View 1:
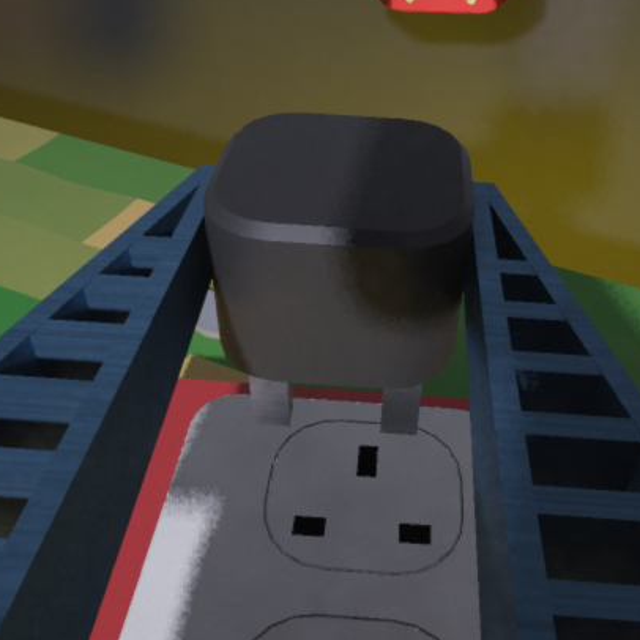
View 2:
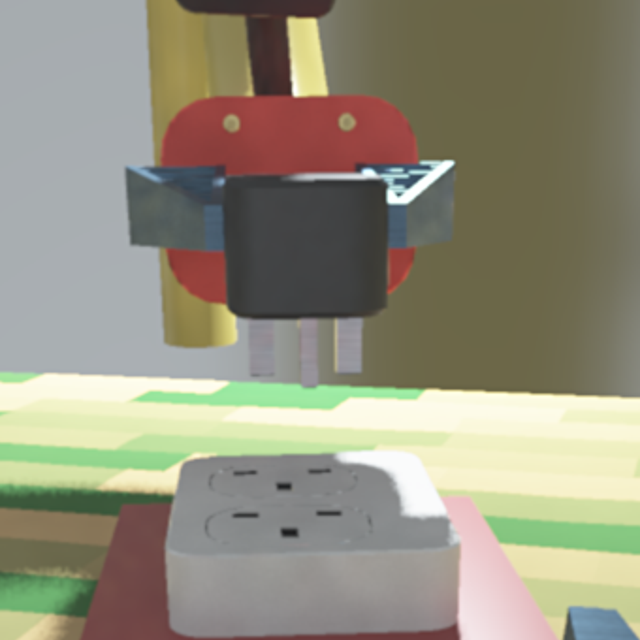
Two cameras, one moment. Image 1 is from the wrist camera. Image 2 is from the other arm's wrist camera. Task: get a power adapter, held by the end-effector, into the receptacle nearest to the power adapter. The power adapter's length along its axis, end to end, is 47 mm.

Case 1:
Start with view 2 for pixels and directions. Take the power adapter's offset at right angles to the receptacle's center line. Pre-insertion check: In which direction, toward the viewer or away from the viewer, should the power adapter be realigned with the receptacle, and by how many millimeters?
Toward the viewer, 2 mm
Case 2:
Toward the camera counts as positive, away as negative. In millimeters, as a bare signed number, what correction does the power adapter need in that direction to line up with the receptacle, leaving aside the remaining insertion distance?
2
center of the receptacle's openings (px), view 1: x=365, y=489
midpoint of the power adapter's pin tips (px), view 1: x=341, y=381
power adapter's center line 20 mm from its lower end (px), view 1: x=342, y=300
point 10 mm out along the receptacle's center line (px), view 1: x=366, y=461
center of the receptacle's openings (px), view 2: x=288, y=524
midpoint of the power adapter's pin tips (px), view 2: x=307, y=380
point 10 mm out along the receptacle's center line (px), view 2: x=287, y=486
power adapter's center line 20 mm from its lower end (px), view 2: x=306, y=296
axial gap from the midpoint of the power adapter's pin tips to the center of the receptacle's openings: 36 mm
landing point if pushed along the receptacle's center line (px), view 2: x=309, y=521
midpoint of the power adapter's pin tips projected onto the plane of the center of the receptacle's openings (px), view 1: x=339, y=495
